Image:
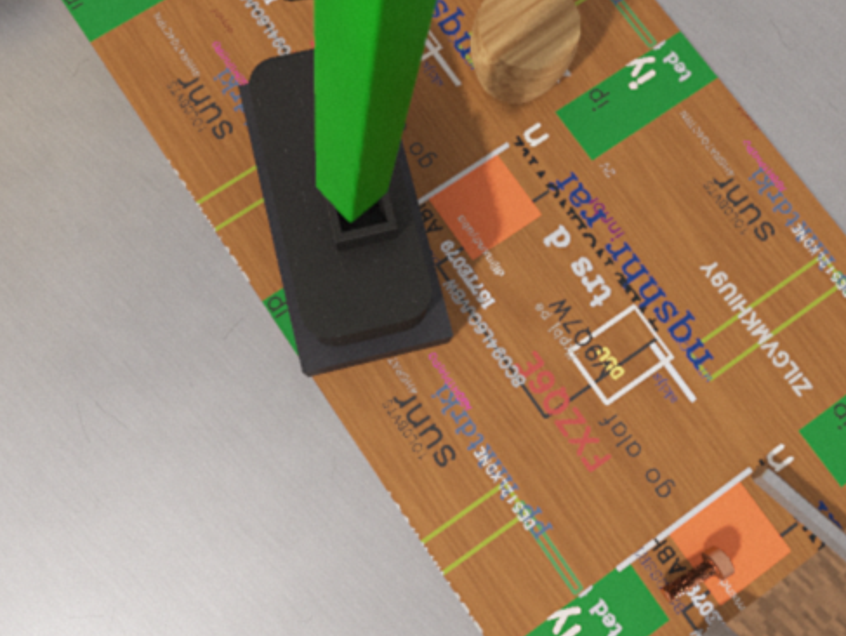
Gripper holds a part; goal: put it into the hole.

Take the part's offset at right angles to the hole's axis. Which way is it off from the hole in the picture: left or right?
Left

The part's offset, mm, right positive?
-1.4 mm

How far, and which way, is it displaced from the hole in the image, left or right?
1.4 mm left

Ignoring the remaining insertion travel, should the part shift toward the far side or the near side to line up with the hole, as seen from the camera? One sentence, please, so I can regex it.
It should shift toward the far side.

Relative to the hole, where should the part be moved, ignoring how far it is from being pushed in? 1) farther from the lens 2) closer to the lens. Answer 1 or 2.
1

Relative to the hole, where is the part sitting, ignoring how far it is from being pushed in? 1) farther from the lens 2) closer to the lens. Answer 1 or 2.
2

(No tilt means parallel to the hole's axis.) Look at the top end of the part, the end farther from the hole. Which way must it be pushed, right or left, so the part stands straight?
Left

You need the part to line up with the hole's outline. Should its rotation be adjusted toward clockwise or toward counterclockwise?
It should be adjusted toward clockwise.

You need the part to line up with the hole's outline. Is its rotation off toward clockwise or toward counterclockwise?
It's off toward counterclockwise.
